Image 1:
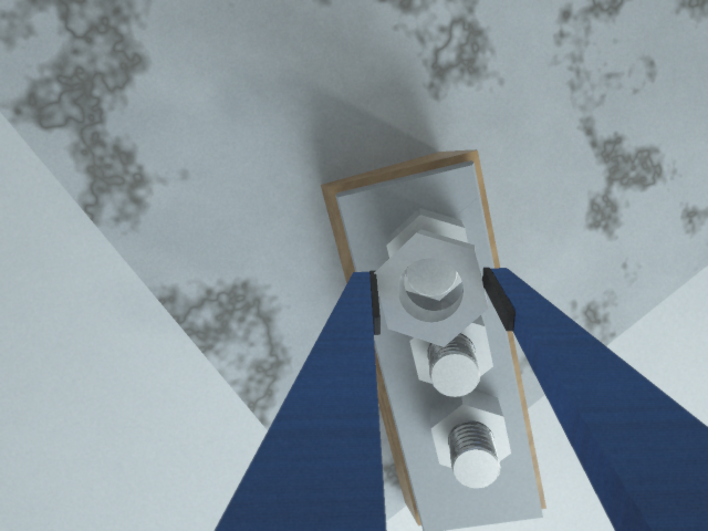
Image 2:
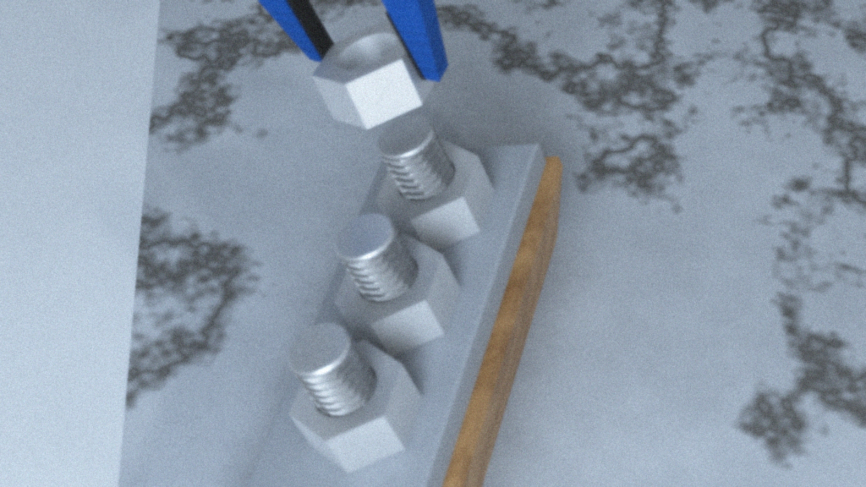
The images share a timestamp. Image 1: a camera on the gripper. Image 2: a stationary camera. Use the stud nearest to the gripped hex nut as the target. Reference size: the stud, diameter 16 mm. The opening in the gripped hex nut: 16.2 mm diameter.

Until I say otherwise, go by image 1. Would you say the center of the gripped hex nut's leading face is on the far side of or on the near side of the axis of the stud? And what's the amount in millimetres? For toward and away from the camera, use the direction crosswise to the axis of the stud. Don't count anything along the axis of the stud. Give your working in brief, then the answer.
Image 1: leading end at [433, 281], stud at [431, 272]
Image 2: leading end at [387, 96], stud at [404, 135]
Let g be the gap along the axis, d the offset away from image 1's camera, and s the offset to the right in image 1
s ≈ 0.2 mm
In image 1 it looks 2.6 mm out along the axis: 0.28 g + 0.96 d = 2.6
In image 2 it looks 10.7 mm out along the axis: 0.8 g - 0.46 d - 0.39 s = 10.7
Solving: g = 12.9 mm, d = -1.0 mm
Answer: Near side, 1.0 mm
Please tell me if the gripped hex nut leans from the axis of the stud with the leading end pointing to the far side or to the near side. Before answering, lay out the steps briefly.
Leading end at [433, 281]
10 mm back along its center line: [431, 288]
If it were straight, that would be at [435, 293]
The difference has a component of 5.6 px to the near side
At about 3.71 px/mm, that's 5.6 / 3.71 = 1.5 mm
Its back end leans asin(1.5 / 10) = 9° that way, so its leading end points to the far side
Answer: Far side
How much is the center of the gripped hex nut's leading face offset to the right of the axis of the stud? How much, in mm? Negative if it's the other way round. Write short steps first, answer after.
Leading end at [433, 281], stud at [431, 272]
Gap along the axis ≈ 12.9 mm
Pushed straight on, it lands at [432, 268]
Its miss has a component of 0.6 px right
Scale that way ≈ 3.4 px/mm
Offset = 0.6 / 3.4 = 0.2 mm
Answer: 0.2
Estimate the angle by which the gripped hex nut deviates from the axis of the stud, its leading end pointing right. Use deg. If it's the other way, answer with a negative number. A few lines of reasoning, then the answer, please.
Leading end at [433, 281]
10 mm back along its center line: [431, 288]
If it were straight, that would be at [435, 293]
The difference has a component of 3.3 px left
At about 3.94 px/mm, that's 3.3 / 3.94 = 0.8 mm
Its back end leans asin(0.8 / 10) = 5° that way, so its leading end points right
Answer: 5
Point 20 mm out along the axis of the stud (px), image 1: [434, 293]
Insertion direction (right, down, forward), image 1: [0.10, -0.27, 0.96]
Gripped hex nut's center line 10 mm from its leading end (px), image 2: [372, 63]
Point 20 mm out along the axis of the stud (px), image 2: [374, 78]
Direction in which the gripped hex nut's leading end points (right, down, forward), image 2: [0.37, 0.77, 0.52]
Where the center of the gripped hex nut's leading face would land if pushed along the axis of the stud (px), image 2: [406, 132]
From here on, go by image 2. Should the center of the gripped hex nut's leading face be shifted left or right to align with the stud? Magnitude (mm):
Left, 0.9 mm
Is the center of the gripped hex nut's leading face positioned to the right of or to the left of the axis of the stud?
Right
